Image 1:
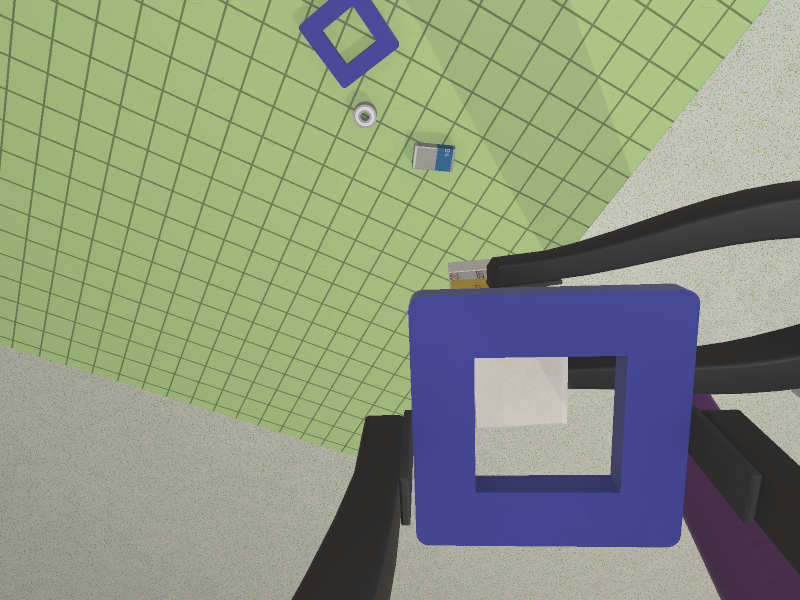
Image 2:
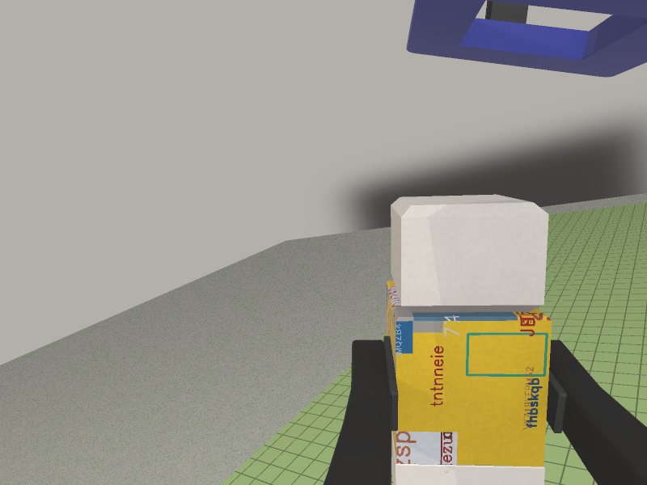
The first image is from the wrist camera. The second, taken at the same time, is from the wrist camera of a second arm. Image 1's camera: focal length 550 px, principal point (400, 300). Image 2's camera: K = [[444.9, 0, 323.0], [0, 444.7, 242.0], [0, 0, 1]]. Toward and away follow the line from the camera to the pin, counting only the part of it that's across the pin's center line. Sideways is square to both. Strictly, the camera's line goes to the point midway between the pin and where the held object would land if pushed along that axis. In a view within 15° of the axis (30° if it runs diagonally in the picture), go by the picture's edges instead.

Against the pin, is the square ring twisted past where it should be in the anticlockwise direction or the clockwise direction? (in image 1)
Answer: clockwise
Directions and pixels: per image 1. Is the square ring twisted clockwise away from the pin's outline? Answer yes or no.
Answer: Yes
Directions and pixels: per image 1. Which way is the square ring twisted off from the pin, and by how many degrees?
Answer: Clockwise, 3°
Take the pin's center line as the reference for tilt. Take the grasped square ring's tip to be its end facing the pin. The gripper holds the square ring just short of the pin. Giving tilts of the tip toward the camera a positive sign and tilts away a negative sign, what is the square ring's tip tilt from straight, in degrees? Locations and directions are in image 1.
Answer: -10°
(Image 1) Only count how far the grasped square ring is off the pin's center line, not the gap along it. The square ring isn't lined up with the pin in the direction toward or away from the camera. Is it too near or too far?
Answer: Too near
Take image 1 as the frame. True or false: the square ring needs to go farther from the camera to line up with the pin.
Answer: True
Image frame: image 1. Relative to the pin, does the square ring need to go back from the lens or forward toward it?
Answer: Back from the lens, 14.2 mm.
